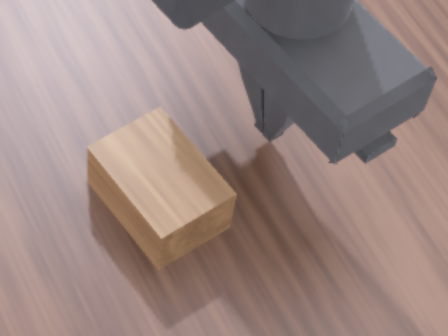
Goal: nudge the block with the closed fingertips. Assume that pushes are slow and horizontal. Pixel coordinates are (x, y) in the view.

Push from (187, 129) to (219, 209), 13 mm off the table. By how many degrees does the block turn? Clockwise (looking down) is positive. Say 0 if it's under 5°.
11

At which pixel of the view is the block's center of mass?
(159, 187)

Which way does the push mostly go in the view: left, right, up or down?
down
